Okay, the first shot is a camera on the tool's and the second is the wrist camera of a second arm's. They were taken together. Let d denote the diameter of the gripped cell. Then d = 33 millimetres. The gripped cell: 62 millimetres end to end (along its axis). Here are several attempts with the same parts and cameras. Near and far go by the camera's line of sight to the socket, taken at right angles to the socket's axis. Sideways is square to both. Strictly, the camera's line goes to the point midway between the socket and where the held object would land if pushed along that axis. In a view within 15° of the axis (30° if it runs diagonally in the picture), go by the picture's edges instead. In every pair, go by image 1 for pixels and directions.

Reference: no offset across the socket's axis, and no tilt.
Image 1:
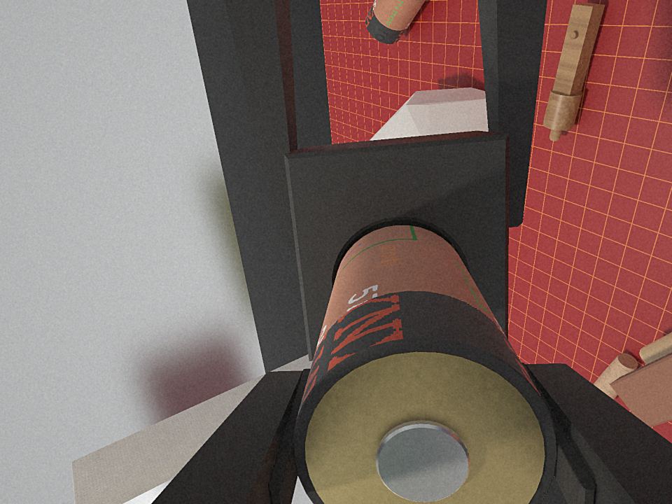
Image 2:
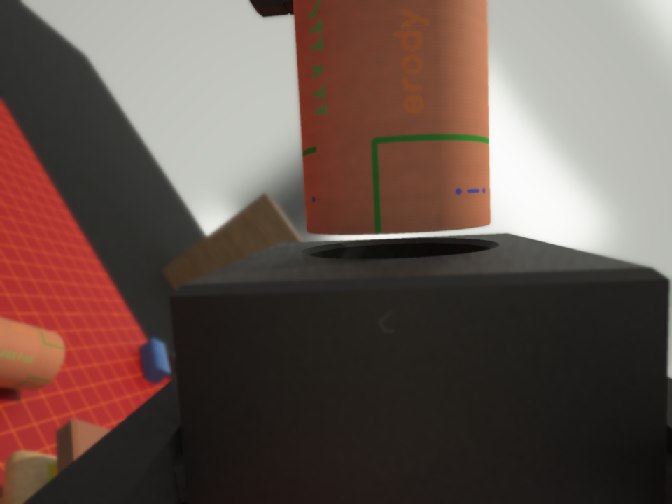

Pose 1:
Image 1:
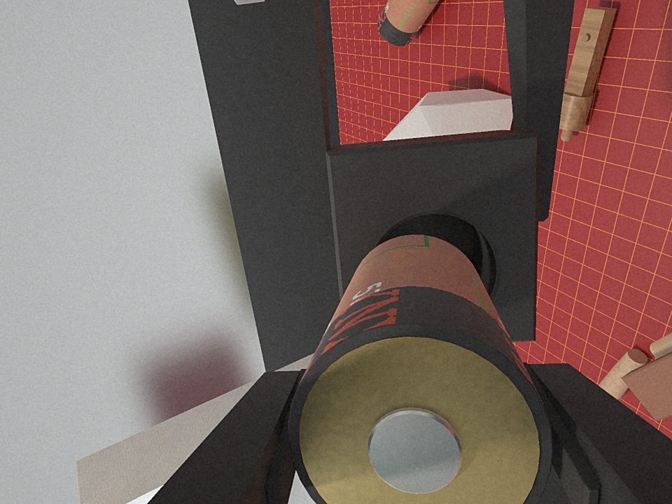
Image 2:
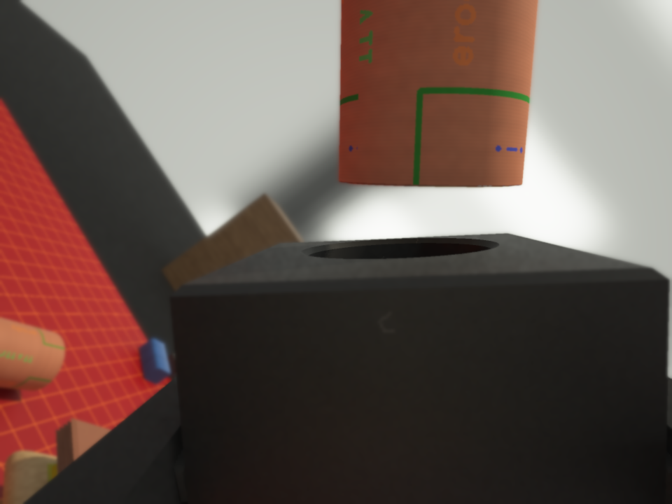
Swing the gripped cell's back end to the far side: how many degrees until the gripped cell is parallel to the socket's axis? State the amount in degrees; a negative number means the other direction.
5
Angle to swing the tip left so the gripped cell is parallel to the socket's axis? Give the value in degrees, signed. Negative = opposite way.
3
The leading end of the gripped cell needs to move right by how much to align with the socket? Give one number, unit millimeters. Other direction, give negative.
6.3
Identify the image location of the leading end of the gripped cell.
[415, 298]
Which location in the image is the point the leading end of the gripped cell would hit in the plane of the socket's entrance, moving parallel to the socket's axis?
[412, 283]

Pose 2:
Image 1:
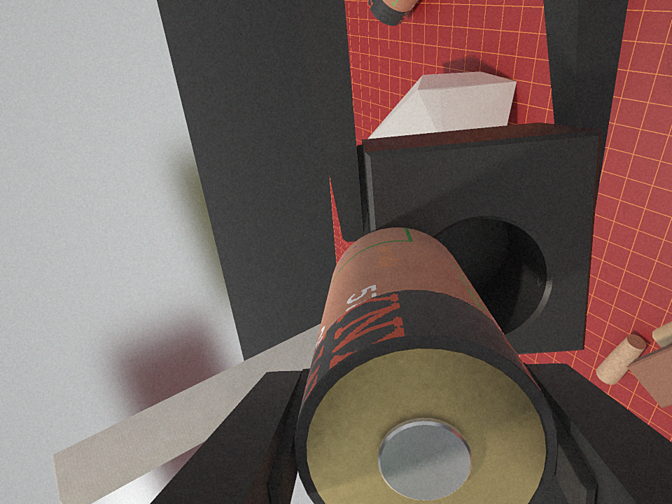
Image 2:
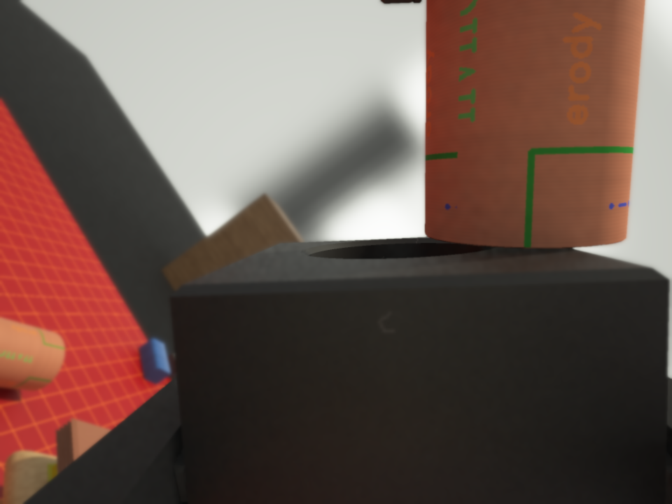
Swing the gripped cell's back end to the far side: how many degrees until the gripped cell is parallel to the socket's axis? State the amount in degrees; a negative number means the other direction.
4
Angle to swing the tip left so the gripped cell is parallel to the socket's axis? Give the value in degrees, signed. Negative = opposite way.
1
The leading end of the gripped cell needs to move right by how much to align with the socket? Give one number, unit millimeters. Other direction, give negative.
19.8
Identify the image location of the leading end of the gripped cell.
[396, 290]
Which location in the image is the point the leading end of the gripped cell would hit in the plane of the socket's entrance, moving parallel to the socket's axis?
[395, 289]
